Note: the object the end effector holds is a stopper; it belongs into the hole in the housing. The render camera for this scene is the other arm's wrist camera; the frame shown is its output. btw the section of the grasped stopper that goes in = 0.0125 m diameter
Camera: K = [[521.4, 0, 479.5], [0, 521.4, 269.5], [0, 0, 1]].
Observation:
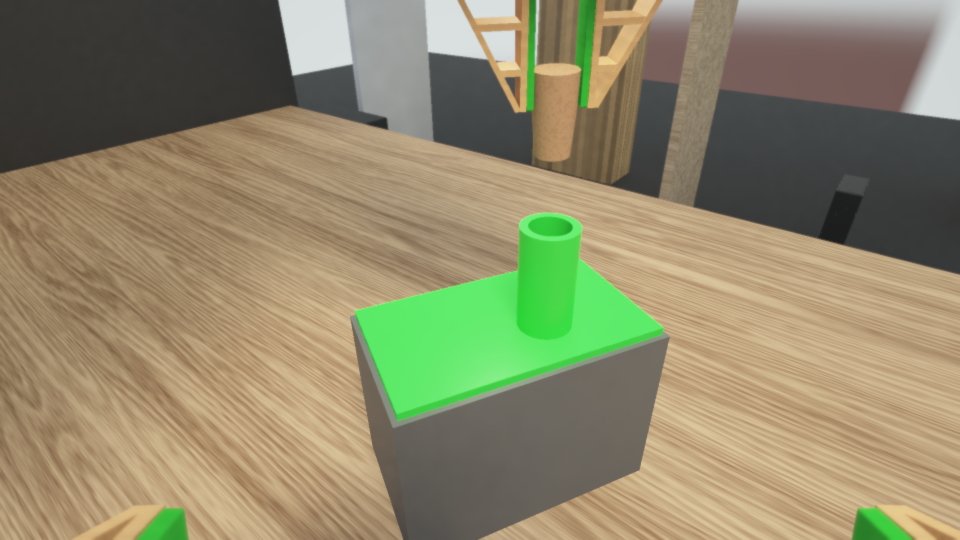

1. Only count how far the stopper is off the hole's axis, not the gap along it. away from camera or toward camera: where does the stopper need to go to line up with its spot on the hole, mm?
toward camera, 12.1 mm
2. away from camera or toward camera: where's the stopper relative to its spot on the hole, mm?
away from camera, 12.1 mm
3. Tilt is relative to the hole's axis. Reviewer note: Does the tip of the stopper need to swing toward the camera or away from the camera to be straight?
The tip needs to swing 3.0° toward the camera.
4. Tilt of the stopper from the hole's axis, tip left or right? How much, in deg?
0.7° right
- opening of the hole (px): x=550, y=226
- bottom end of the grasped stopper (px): x=551, y=154
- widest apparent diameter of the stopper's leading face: 36 px
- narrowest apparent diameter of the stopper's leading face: 13 px
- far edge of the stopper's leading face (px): x=552, y=147
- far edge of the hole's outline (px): x=551, y=216
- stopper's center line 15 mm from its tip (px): x=554, y=103
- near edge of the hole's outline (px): x=549, y=236
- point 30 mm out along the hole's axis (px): x=557, y=124
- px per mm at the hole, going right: 3.4
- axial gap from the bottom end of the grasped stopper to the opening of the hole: 17.6 mm
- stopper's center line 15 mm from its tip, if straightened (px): x=555, y=102
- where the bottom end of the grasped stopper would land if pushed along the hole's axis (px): x=548, y=208
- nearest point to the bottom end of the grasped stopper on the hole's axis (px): x=554, y=169
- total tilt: 3.1°
